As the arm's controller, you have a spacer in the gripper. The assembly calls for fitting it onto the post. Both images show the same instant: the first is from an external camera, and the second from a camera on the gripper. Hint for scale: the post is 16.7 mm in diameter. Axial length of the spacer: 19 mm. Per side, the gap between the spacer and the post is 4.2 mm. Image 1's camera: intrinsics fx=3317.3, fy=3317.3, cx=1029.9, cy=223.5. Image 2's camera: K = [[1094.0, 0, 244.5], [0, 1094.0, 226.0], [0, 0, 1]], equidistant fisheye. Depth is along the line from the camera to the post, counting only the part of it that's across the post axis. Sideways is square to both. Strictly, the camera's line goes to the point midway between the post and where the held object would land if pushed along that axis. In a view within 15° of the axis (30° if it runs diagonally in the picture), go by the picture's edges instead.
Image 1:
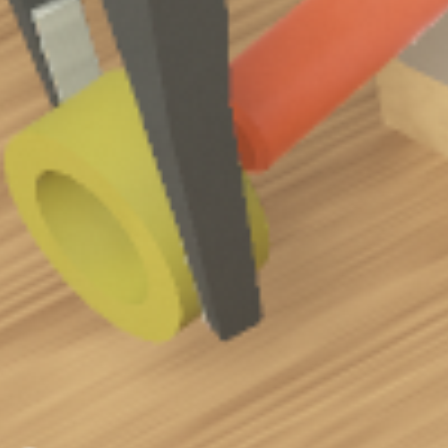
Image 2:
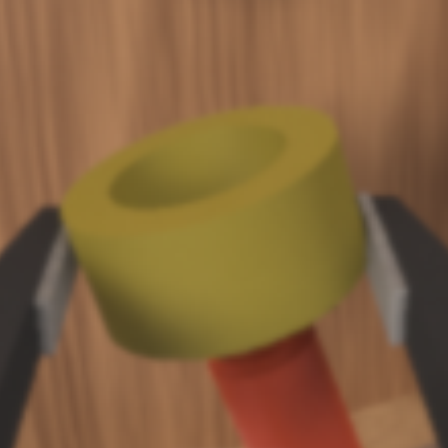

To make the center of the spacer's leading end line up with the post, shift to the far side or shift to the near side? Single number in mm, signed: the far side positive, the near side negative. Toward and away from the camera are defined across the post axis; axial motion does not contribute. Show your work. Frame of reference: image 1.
Image 1: leading end at (183, 172), post at (223, 137)
Image 2: leading end at (235, 283), post at (257, 336)
Let g be the gap along the axis, d the offset away from image 1's camera, and s the offset downward in image 1
s ≈ 0.1 mm
In image 1 it looks 8.2 mm out along the axis: 0.89 g + 0.45 d = 8.2
In image 2 it looks 0.1 mm across the axis (right is positive): 0.72 d - 0.69 s = 0.1
Solving: g = 9.1 mm, d = 0.2 mm
So: -0.2
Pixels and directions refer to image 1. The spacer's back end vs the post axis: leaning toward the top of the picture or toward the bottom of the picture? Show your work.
Leading end at (183, 172)
10 mm back along its center line: (134, 207)
If it were straight, that would be at (138, 210)
The difference has a component of 4.9 px toward the top of the picture
At about 6.56 px/mm, that's 4.9 / 6.56 = 0.7 mm
Its back end leans asin(0.7 / 10) = 4° that way, so its leading end points toward the bottom of the picture
So: Up
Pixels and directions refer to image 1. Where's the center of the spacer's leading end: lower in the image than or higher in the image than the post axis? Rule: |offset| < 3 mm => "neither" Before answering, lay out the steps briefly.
Leading end at (183, 172), post at (223, 137)
Gap along the axis ≈ 9.1 mm
Pushed straight on, it lands at (223, 138)
Its miss has a component of 0.4 px toward the bottom of the picture
Scale that way ≈ 6.42 px/mm
Offset = 0.4 / 6.42 = 0.1 mm
So: neither
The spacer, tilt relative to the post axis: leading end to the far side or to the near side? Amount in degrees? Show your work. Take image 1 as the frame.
Leading end at (183, 172)
10 mm back along its center line: (134, 207)
If it were straight, that would be at (138, 210)
The difference has a component of 0.8 px to the far side
At about 2.76 px/mm, that's 0.8 / 2.76 = 0.3 mm
Its back end leans asin(0.3 / 10) = 2° that way, so its leading end points to the near side
So: 2 deg to the near side
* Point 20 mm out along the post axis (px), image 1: (134, 213)
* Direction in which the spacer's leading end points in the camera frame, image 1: [0.61, -0.56, 0.57]
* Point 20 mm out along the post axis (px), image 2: (206, 217)
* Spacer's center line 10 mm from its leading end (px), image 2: (215, 221)
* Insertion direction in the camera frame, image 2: [0.35, 0.86, 0.38]
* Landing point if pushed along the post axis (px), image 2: (257, 335)
